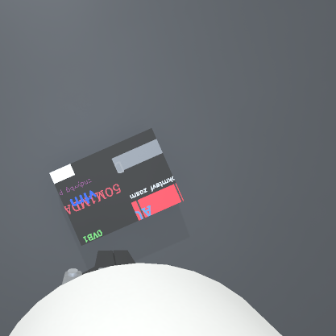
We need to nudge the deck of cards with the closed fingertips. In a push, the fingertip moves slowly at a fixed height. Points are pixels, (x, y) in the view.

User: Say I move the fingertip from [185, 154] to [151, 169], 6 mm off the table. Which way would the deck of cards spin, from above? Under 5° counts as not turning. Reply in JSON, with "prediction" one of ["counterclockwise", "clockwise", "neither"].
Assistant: {"prediction": "neither"}
